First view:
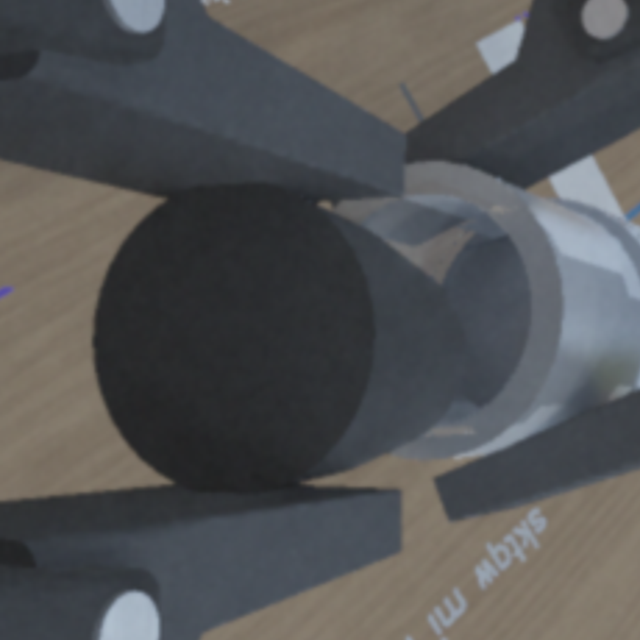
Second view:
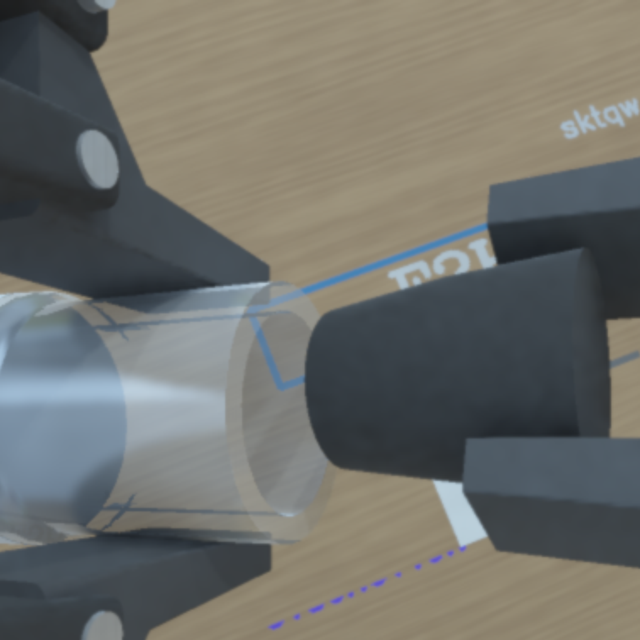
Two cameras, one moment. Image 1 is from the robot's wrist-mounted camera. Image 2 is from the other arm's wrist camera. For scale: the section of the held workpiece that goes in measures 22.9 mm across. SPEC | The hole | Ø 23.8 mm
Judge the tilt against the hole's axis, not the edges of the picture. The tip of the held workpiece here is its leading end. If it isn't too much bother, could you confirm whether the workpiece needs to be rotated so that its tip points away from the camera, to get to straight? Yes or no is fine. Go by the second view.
No
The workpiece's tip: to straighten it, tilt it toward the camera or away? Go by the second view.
Toward, by 6°.
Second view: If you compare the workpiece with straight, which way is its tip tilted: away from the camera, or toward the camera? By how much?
Away from the camera, 6 degrees
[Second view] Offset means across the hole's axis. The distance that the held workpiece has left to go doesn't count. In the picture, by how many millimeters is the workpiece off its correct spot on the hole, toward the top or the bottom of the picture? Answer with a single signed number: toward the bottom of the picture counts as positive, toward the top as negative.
-2.7 mm
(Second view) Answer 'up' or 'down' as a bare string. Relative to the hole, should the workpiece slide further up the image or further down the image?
down
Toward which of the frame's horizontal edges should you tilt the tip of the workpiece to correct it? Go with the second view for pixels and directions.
Toward the top edge
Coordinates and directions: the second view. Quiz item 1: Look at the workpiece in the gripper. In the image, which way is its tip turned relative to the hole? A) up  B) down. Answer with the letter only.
B
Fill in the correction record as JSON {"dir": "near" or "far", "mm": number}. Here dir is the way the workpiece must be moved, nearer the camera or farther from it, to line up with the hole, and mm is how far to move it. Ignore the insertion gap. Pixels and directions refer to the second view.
{"dir": "near", "mm": 4.7}
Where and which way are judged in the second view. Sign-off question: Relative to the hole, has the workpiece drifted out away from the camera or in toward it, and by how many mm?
Out away from the camera, 4.7 mm
